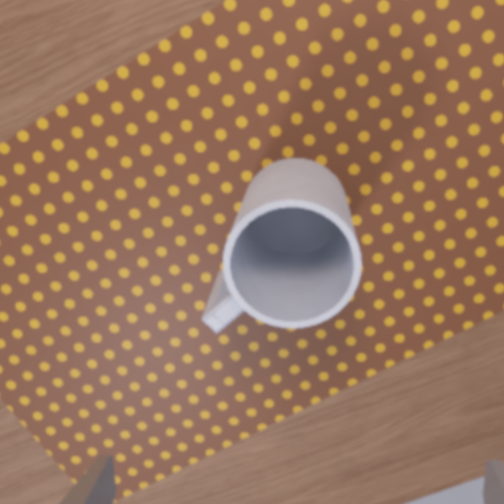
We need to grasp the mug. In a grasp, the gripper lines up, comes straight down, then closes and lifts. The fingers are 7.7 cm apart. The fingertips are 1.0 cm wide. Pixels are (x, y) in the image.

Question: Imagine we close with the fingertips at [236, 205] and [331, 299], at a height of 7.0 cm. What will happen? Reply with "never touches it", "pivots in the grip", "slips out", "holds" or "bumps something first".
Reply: holds
